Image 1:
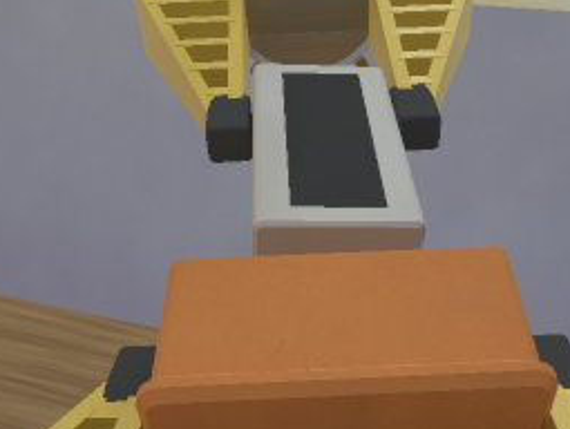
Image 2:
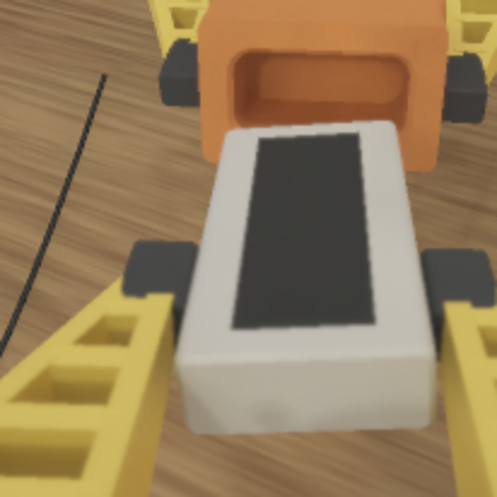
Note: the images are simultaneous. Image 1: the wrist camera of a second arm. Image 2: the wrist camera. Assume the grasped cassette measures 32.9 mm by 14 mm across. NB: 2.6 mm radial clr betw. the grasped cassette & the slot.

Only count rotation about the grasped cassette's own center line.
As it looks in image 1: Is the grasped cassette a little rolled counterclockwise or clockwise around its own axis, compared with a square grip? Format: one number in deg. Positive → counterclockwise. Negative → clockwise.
-5.3
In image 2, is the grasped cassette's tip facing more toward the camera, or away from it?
Away
